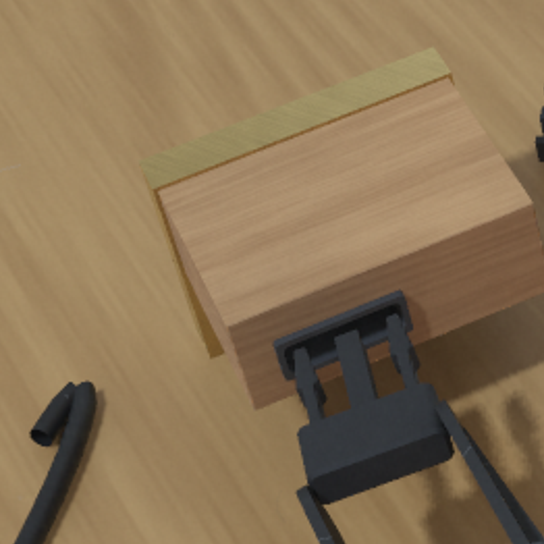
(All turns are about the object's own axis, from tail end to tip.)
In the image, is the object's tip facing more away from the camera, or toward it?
Away

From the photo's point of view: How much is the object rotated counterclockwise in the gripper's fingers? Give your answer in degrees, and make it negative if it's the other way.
-8

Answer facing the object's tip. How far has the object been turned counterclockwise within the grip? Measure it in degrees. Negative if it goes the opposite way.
8
